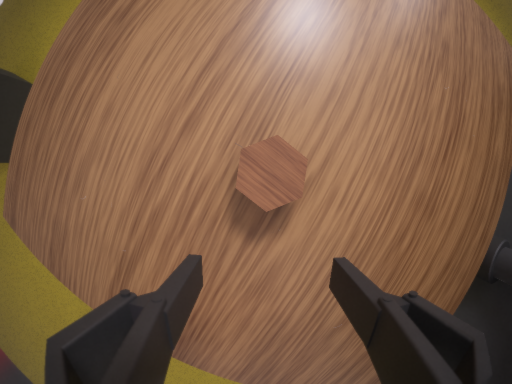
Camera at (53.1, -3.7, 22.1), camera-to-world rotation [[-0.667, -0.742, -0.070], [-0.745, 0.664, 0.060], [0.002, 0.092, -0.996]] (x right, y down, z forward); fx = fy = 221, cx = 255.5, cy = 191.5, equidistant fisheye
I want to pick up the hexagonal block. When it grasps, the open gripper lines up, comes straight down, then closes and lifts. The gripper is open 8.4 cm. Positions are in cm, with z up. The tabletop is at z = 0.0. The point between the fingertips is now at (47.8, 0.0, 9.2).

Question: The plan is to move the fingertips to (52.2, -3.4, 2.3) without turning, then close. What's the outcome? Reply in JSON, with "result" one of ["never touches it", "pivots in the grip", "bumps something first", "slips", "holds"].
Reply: {"result": "holds"}
